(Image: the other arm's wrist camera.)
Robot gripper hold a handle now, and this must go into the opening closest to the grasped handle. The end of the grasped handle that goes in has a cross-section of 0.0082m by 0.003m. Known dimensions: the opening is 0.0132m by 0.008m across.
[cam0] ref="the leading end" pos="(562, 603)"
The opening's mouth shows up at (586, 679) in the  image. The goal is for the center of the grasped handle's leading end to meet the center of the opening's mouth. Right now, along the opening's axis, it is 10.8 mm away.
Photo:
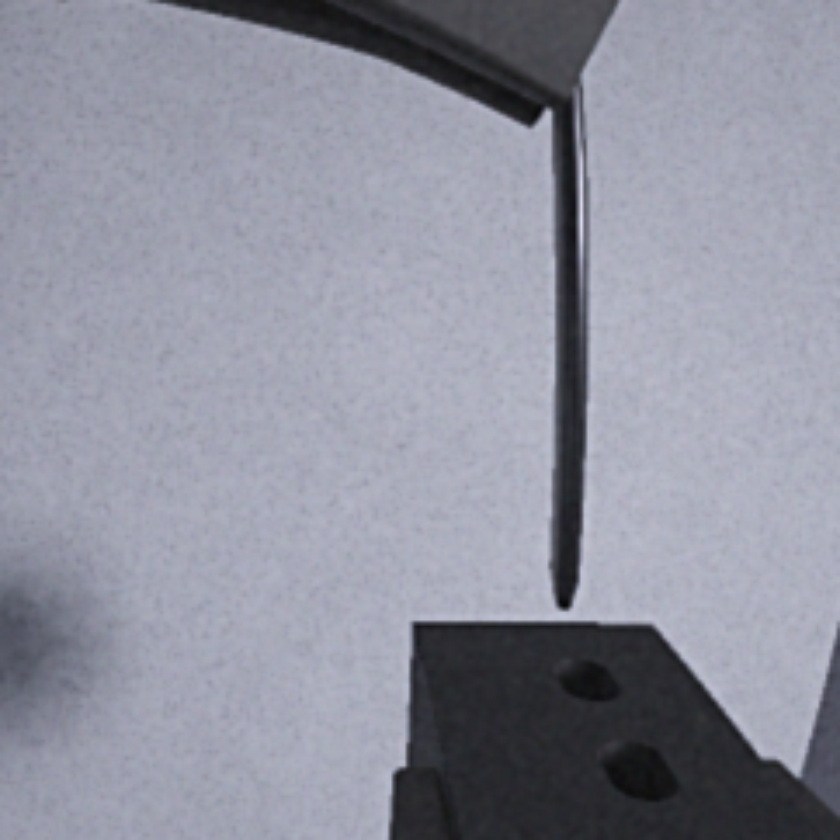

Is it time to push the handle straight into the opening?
Not yet. Tilt the handle's rear end 2° right, pivoting on its leading end. Roll it 4° counterclockwise, as seen from its rear end. Shift the handle 4.4 mm right. Then slide it straight in.

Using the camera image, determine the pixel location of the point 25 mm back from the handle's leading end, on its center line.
(570, 410)

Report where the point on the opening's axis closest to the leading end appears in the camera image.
(595, 603)

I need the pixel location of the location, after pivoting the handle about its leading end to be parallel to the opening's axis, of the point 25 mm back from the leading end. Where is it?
(577, 410)

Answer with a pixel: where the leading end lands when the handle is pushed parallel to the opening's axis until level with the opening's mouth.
(554, 679)
